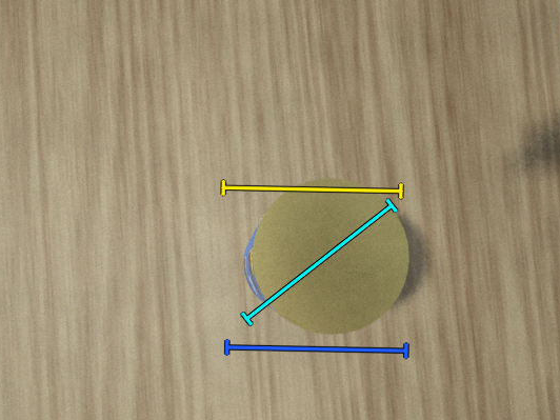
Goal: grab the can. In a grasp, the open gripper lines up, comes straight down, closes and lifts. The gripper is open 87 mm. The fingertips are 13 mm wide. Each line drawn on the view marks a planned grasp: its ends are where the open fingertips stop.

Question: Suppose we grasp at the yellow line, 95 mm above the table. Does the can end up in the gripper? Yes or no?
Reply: No
